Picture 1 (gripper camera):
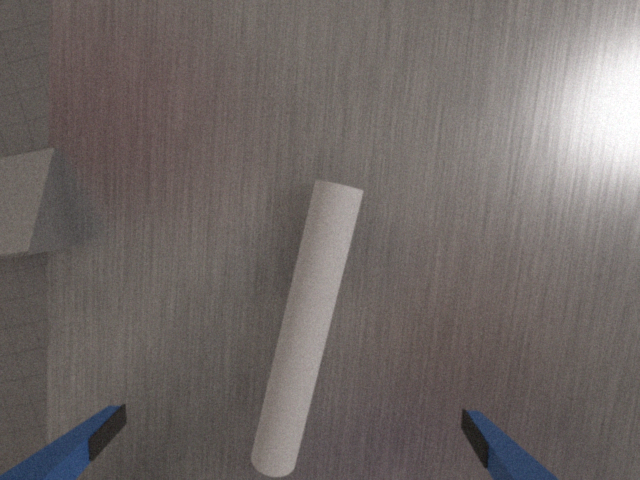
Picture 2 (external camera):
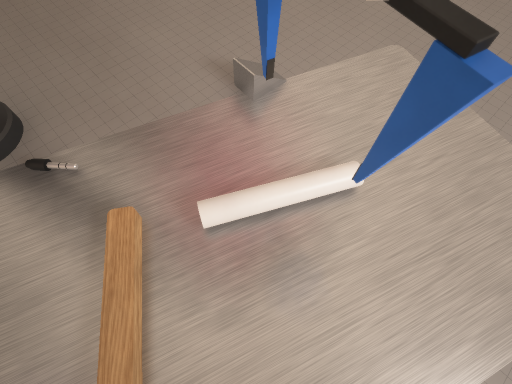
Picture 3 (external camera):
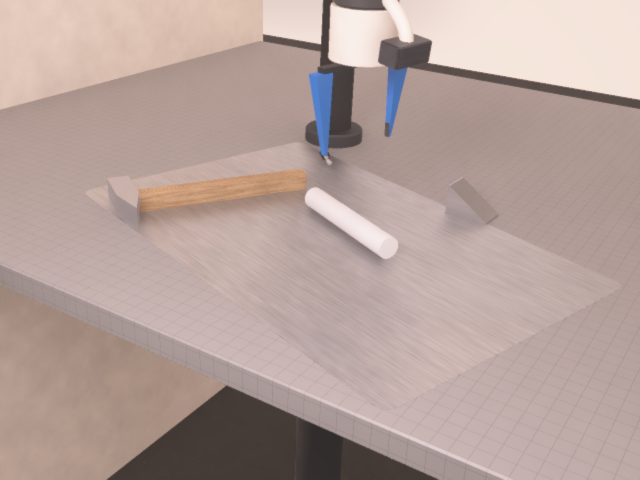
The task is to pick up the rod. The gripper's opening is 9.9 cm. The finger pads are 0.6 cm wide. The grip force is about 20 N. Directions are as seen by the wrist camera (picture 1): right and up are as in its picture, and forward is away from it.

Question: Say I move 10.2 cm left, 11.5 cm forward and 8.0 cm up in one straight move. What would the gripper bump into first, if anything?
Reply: The steel wedge

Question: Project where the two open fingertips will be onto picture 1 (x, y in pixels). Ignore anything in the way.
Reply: (56, 193) and (219, 193)

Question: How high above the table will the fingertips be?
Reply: -1.1 cm
